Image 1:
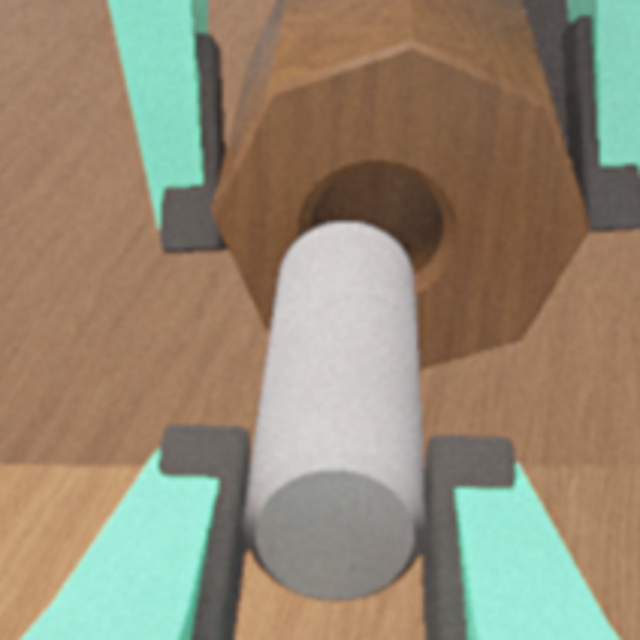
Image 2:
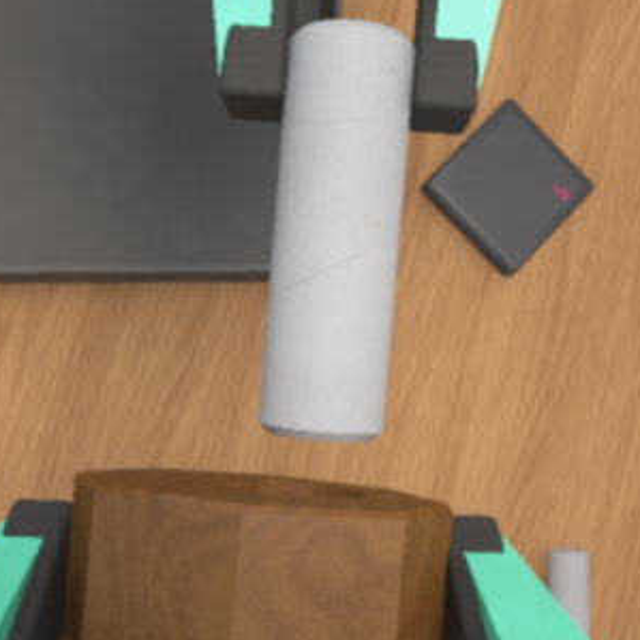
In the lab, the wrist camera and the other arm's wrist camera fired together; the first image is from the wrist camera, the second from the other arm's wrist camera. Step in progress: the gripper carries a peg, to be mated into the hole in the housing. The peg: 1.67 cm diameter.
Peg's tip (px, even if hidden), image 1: (346, 280)
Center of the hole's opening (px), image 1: (377, 233)
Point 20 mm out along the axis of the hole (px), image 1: (376, 314)
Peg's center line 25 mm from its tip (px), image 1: (342, 380)
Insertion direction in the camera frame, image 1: [0.00, -0.46, 0.89]
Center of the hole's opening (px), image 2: (286, 487)
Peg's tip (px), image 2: (319, 435)
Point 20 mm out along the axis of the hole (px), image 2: (299, 335)
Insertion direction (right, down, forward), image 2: [-0.09, 1.00, -0.04]
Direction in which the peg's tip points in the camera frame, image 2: [-0.08, 1.00, 0.03]
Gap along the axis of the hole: 7.1 mm
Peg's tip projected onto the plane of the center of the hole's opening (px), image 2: (315, 488)
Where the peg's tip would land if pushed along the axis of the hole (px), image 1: (348, 252)
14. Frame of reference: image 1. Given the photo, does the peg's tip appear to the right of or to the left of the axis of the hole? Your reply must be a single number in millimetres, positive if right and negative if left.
-3.7
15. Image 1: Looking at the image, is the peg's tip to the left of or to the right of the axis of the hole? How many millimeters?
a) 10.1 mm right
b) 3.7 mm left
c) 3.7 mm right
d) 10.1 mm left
b
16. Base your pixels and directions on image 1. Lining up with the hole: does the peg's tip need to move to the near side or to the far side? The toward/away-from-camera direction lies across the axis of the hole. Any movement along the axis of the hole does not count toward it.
Near side
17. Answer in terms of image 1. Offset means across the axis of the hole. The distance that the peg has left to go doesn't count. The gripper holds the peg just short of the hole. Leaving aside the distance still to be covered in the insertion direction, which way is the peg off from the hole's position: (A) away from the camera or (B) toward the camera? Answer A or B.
A
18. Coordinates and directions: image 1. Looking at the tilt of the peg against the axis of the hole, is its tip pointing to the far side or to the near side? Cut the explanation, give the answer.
Far side
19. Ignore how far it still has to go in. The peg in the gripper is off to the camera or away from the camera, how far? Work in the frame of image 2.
Away from the camera, 2.9 mm.
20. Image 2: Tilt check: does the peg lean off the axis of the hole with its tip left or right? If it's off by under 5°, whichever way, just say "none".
none
